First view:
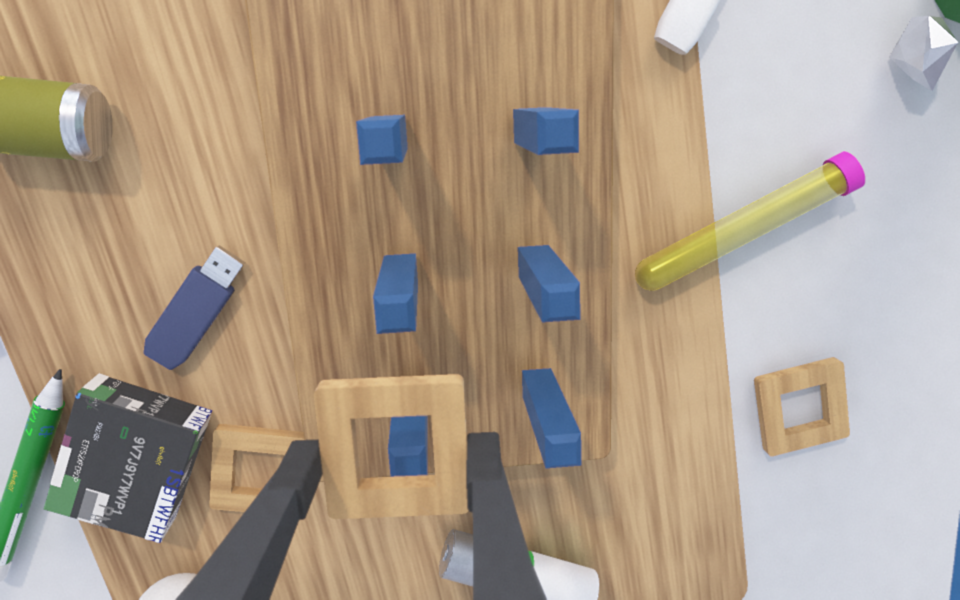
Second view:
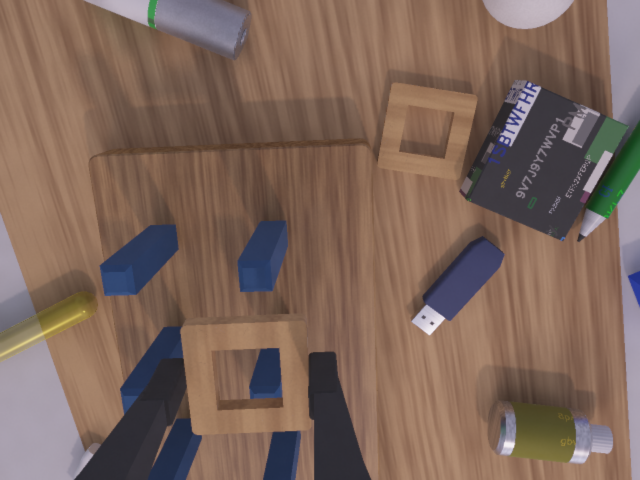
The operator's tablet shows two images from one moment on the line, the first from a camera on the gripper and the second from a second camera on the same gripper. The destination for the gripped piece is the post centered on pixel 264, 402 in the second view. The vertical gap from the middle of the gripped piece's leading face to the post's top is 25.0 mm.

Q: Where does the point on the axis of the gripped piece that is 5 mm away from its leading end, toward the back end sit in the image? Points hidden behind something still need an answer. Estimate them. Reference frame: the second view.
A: [248, 378]

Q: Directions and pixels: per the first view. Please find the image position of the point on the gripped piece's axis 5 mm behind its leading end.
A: [394, 451]

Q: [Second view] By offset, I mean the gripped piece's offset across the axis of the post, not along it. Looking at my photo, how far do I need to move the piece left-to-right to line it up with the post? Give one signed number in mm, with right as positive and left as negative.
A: +8.0 mm

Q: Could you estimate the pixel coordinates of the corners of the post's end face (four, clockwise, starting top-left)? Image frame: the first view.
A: [380, 304], [406, 302], [408, 327], [382, 329]

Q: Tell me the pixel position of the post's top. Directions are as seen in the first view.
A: [394, 316]

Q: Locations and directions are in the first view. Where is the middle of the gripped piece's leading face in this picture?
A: [396, 442]

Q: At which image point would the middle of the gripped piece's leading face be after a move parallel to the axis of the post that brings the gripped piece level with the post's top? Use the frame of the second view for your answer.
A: [261, 335]

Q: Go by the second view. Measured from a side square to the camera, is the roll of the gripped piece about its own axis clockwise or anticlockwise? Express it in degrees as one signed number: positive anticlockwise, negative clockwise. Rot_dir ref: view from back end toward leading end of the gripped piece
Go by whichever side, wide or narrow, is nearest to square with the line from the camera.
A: 14.6

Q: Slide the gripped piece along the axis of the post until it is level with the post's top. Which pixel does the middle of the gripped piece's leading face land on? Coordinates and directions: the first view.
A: [399, 402]

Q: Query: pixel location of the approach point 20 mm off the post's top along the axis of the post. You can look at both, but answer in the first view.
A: [391, 339]

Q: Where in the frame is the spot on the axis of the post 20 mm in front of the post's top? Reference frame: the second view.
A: [256, 435]

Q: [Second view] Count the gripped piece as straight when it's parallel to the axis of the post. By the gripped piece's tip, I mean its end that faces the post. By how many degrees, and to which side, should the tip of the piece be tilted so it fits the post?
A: 3.3° to the right

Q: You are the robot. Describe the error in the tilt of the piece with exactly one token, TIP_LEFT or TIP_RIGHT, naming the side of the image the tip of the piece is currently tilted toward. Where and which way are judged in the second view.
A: TIP_LEFT

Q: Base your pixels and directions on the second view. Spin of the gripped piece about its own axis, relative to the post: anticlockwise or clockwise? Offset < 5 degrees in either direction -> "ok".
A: ok

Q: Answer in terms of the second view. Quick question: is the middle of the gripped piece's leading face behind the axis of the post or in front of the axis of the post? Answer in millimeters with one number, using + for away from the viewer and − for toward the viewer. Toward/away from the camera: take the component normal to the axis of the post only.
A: -26.4

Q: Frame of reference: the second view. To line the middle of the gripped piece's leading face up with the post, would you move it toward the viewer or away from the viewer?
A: away

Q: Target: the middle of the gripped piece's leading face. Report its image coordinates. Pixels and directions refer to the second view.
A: [249, 370]
